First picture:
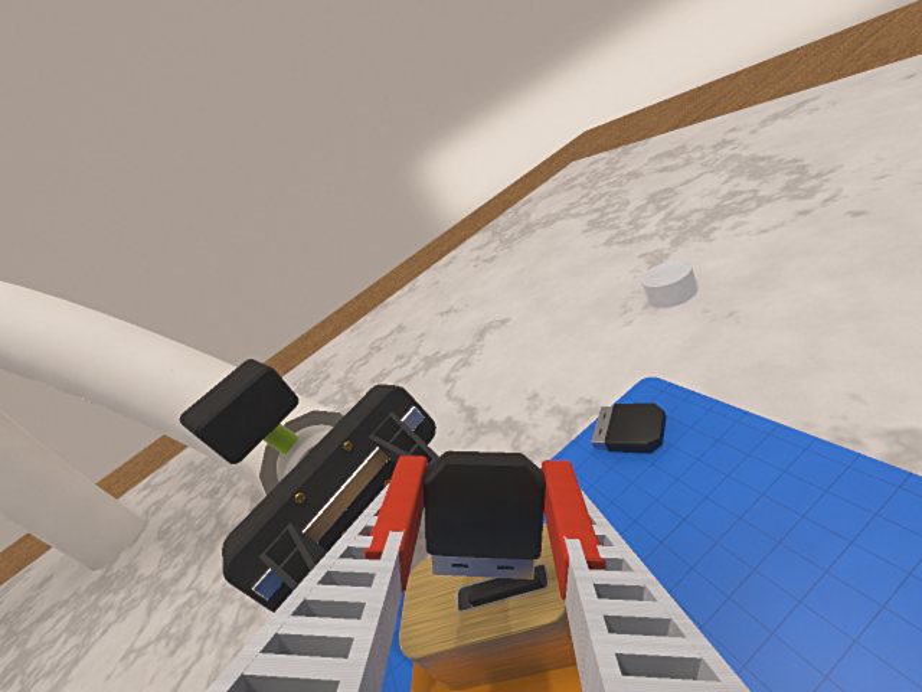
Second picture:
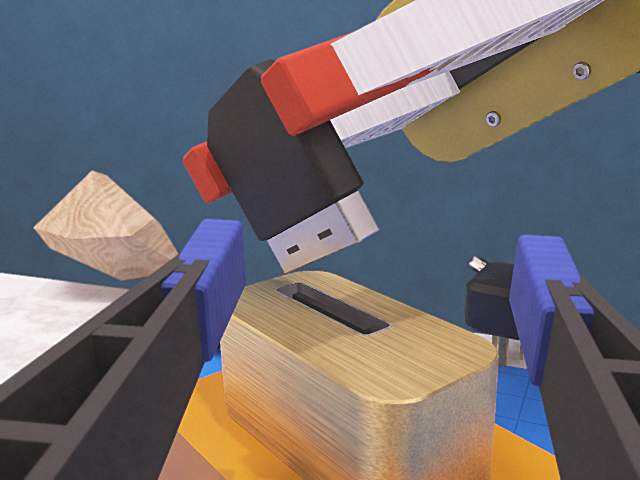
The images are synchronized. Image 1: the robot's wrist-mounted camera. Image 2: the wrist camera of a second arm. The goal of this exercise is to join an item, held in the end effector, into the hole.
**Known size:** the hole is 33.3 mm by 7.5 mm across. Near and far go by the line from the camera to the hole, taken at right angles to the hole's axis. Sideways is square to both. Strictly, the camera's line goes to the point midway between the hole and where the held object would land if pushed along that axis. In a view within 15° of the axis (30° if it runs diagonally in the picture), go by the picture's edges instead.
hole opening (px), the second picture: (329, 306)
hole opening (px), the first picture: (500, 588)
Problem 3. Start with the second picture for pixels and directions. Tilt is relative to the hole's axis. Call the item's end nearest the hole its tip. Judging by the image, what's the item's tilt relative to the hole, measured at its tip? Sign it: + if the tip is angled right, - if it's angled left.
27°
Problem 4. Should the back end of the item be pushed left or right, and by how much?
Right, 27°
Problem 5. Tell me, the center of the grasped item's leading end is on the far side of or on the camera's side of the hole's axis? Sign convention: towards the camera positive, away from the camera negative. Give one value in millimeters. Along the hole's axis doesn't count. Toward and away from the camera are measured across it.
0
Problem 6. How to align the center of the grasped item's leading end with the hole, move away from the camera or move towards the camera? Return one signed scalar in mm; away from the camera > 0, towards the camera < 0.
0
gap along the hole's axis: 13 mm
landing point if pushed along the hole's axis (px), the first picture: (500, 588)
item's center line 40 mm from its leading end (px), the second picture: (242, 94)
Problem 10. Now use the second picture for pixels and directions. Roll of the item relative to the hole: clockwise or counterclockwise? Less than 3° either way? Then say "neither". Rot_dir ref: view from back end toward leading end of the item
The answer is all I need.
neither
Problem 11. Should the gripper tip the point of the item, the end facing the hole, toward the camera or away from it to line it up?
Away from it
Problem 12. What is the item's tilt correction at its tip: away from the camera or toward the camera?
The tip needs 15° away from the camera.
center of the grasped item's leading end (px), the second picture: (328, 253)
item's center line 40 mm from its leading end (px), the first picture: (483, 463)
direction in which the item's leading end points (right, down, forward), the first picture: [0.01, 0.95, 0.30]
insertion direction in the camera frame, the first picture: [0.49, 0.76, 0.42]
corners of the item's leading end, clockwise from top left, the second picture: (284, 274), (304, 262), (381, 229), (358, 242)
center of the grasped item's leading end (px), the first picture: (482, 568)
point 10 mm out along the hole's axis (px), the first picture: (487, 572)
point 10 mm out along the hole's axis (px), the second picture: (328, 265)
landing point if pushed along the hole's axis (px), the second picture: (330, 306)
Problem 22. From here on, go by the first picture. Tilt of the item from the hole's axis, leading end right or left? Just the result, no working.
left
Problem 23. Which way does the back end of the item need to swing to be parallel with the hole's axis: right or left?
left
